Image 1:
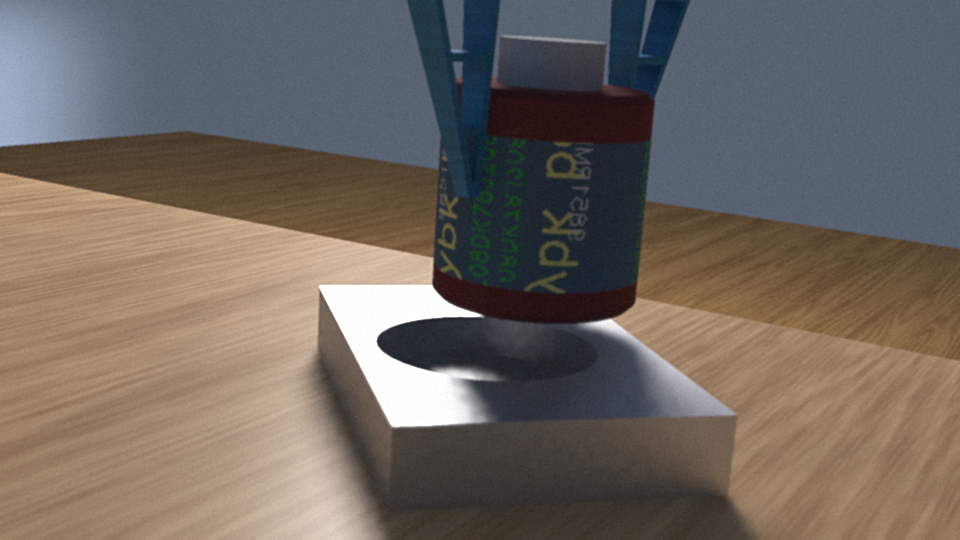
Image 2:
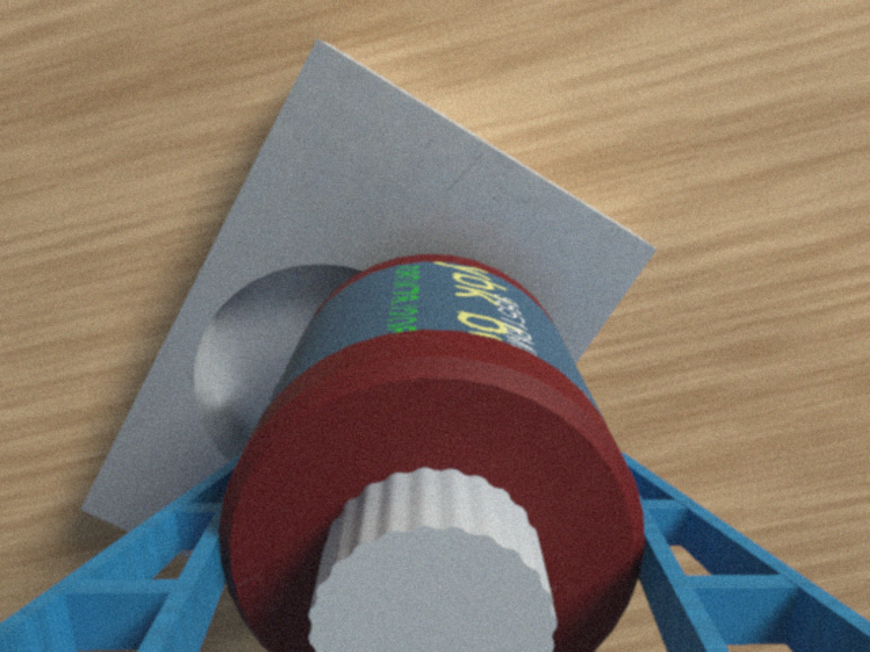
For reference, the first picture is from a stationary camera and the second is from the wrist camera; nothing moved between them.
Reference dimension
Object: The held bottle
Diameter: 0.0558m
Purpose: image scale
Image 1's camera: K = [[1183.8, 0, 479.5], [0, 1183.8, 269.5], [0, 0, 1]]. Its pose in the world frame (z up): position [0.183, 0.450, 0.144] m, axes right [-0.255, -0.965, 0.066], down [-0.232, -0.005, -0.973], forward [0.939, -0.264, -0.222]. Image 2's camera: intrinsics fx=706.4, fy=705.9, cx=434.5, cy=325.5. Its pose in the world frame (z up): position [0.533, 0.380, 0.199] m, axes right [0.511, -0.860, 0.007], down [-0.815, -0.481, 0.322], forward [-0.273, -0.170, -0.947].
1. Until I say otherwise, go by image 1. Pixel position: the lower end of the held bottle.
(532, 298)

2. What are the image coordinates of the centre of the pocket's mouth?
(486, 345)

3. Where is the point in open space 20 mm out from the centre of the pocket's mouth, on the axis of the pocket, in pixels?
(492, 270)

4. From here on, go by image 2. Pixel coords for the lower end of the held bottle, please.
(431, 383)

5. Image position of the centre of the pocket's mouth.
(326, 391)

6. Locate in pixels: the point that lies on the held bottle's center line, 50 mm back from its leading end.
(432, 526)

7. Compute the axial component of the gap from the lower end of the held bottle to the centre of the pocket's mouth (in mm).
8.3 mm

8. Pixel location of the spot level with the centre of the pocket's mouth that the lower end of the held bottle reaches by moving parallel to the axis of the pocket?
(431, 368)

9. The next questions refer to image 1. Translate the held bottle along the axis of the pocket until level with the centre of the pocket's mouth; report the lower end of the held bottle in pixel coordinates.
(530, 327)

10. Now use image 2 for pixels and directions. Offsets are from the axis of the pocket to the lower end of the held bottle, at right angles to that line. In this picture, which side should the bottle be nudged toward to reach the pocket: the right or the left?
It should be nudged toward the left.

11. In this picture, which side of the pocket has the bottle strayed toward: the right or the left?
It has strayed toward the right.

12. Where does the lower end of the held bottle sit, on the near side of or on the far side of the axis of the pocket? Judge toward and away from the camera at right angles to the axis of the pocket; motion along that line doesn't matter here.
Near side

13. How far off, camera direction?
9.6 mm too close to the camera.
